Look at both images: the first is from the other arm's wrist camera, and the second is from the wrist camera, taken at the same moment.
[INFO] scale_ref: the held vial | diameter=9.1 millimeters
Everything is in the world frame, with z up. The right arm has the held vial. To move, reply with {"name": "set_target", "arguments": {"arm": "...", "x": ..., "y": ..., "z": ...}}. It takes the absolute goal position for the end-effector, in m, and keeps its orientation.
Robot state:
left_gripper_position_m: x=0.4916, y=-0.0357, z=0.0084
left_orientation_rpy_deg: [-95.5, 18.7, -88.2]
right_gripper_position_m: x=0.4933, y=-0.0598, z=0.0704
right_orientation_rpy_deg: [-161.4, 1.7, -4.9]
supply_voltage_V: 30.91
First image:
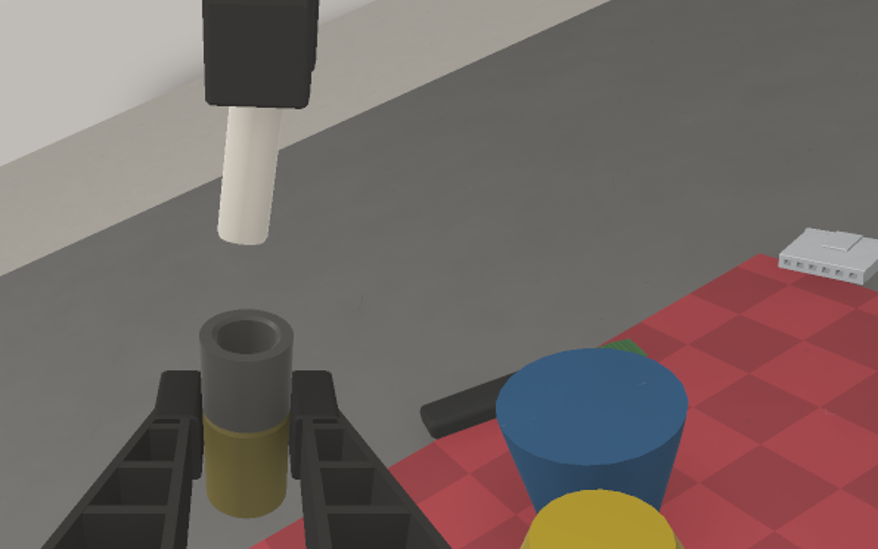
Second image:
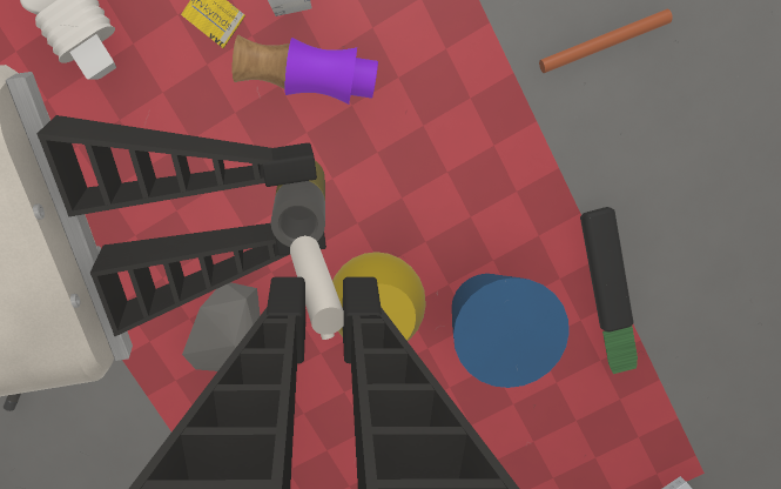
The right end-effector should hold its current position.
{"name": "set_target", "arguments": {"arm": "right", "x": 0.4933, "y": -0.0598, "z": 0.0704}}
